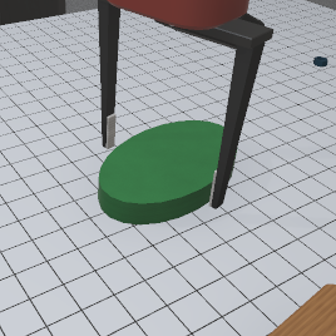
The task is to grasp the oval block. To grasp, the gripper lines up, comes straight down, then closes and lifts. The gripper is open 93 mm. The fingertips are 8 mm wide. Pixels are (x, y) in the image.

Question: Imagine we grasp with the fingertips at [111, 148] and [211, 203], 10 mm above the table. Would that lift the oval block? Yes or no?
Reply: Yes
